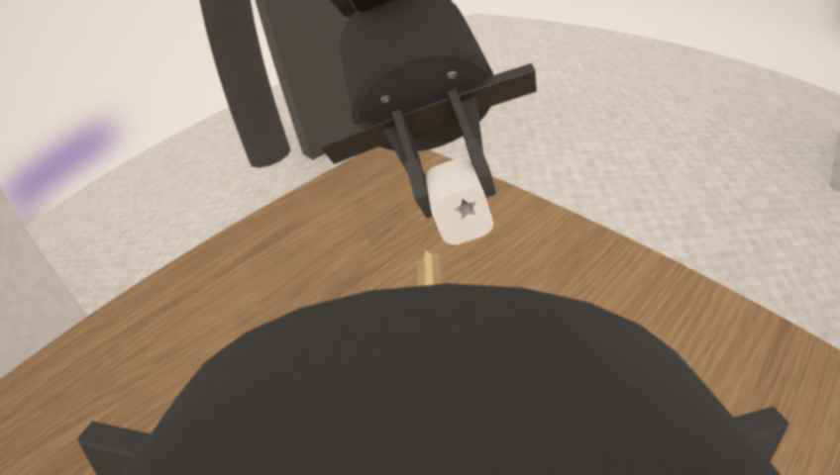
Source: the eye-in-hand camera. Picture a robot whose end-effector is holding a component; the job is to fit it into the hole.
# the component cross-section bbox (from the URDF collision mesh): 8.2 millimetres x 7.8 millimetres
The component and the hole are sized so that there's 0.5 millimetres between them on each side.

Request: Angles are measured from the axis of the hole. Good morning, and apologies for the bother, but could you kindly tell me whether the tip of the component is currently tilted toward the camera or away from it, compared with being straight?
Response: Away
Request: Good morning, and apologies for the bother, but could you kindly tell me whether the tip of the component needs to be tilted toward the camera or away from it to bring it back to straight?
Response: Toward
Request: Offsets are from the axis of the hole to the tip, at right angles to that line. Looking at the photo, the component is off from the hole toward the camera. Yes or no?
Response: No
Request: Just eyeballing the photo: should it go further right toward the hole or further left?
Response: It should go further right.
